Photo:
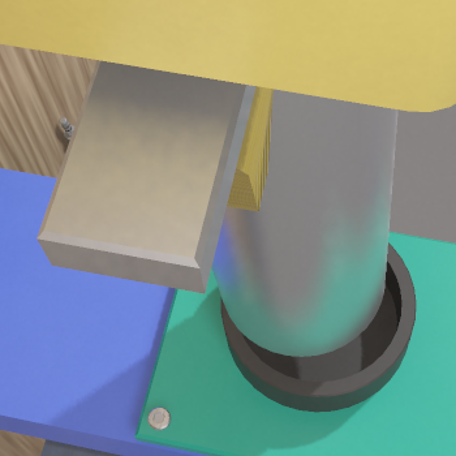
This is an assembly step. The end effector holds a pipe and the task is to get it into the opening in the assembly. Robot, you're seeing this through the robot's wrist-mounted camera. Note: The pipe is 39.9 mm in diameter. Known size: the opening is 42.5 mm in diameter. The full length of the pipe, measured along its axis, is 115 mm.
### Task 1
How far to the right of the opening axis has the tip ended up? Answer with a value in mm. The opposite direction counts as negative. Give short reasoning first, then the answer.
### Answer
Tip at (302,277), opening at (318,300)
Gap along the axis ≈ 13.8 mm
Pushed straight in, it lands at (302,298)
Its miss has a component of 15.5 px left
Scale that way ≈ 3.92 px/mm
Offset = 15.5 / 3.92 = 4.0 mm
Final answer: -4.0

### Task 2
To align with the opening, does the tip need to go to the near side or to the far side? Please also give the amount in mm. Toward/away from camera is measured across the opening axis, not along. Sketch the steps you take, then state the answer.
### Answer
Tip at (302,277), opening at (318,300)
Gap along the axis ≈ 13.8 mm
Pushed straight in, it lands at (302,298)
Its miss has a component of 1.9 px to the far side
Scale that way ≈ 3.66 px/mm
Offset = 1.9 / 3.66 = 0.5 mm
Final answer: 0.5 mm to the near side

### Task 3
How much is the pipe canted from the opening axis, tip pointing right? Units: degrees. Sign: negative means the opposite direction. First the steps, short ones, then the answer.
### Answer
Tip at (302,277)
50 mm back along its center line: (289,175)
If it were straight, that would be at (301,177)
The difference has a component of 11.9 px left
At about 5.17 px/mm, that's 11.9 / 5.17 = 2.3 mm
Its tail end leans asin(2.3 / 50) = 3° that way, so its tip points right
Final answer: 3

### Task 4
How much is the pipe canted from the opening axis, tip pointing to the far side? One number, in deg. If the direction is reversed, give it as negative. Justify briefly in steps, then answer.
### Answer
If it were straight, the pipe would be seen about 23° from end-on
It's seen about 23° from end-on
Its tail end leans 23 - 23 = 0°
Final answer: 0

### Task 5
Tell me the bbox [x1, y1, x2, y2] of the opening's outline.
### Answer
[235, 226, 401, 381]

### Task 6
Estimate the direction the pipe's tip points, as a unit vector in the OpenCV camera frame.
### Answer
[0.07, 0.44, 0.90]

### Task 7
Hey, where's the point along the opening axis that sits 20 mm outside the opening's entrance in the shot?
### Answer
(319,270)

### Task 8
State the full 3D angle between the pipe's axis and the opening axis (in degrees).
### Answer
3
